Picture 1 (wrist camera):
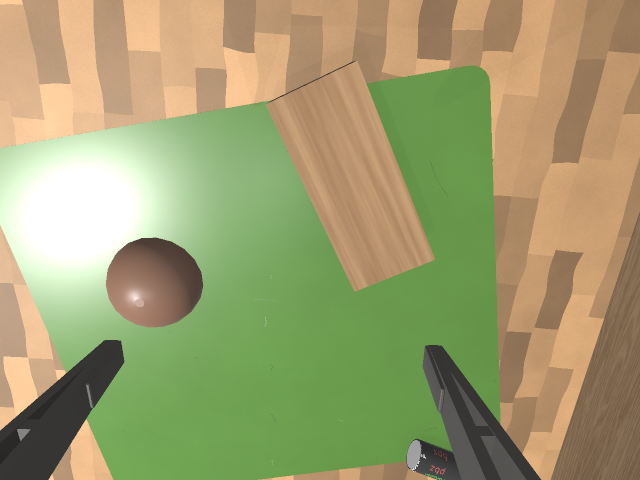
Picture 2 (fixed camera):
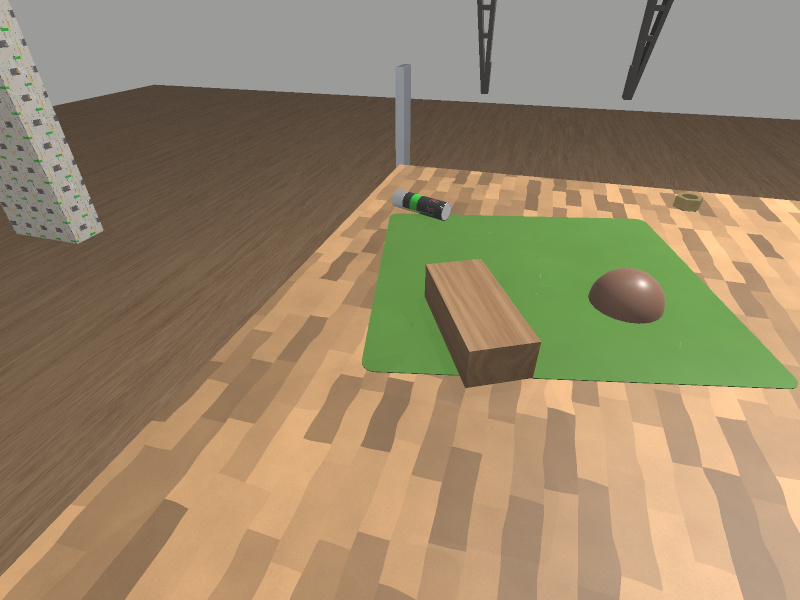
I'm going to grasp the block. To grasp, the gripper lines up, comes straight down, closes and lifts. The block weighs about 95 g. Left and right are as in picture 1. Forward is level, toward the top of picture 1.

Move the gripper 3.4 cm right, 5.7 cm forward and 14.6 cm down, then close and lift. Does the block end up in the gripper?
No.
